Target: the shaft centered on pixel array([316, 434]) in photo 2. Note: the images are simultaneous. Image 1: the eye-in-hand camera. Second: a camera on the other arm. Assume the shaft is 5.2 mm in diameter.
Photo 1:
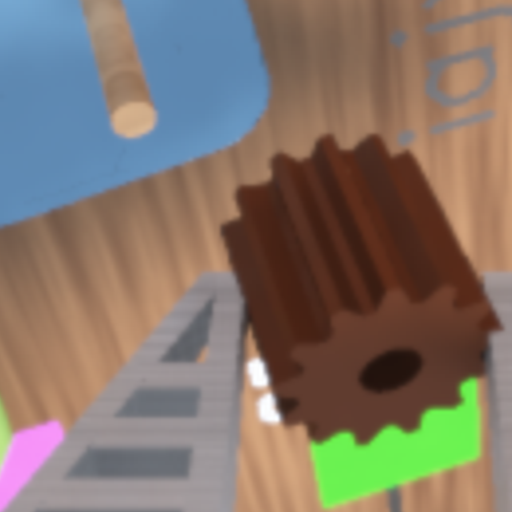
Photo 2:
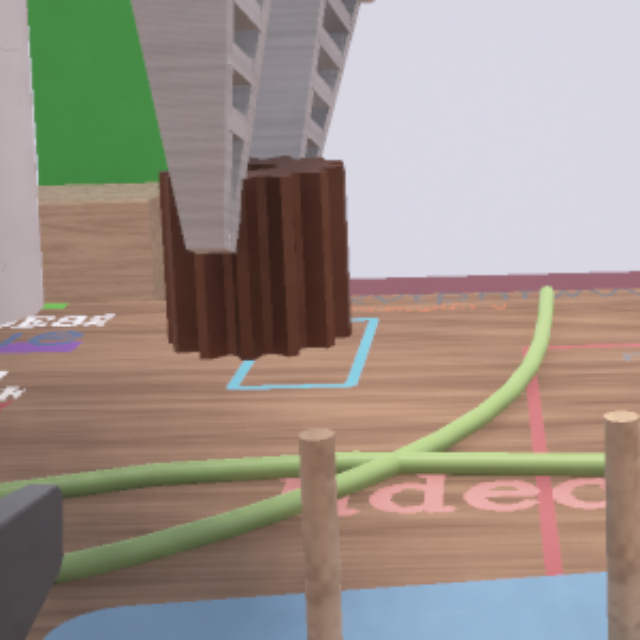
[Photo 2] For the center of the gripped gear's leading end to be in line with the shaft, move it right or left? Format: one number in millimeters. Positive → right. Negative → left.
6.8
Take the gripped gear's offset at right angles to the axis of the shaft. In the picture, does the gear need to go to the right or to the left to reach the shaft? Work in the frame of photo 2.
It needs to go to the right.
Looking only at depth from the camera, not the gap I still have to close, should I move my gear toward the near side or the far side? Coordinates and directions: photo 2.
Toward the far side.
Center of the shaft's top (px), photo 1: x=134, y=119
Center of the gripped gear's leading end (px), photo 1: x=326, y=215
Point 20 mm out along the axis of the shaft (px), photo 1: x=167, y=240
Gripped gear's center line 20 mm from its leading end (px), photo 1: x=384, y=355
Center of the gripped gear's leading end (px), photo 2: x=261, y=336
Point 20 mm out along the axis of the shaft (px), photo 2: x=310, y=297
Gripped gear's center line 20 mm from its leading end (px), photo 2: x=253, y=182
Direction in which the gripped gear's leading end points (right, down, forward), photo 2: [0.03, 0.99, 0.11]
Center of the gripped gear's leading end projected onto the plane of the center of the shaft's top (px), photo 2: x=268, y=478
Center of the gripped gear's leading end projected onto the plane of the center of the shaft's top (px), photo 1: x=281, y=107
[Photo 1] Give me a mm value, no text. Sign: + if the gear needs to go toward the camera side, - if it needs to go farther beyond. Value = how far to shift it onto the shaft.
5.6
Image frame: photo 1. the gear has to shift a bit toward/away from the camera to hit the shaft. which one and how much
toward, 5.6 mm
